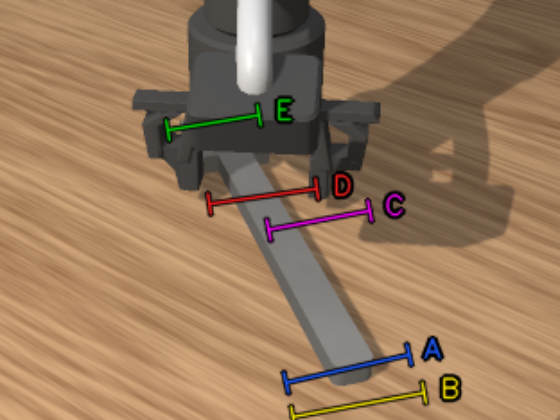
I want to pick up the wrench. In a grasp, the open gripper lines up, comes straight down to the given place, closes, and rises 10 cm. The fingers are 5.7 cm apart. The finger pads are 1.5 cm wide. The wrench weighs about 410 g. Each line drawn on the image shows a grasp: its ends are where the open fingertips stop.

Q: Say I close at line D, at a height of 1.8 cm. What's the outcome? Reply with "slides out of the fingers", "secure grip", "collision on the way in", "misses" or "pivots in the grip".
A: misses
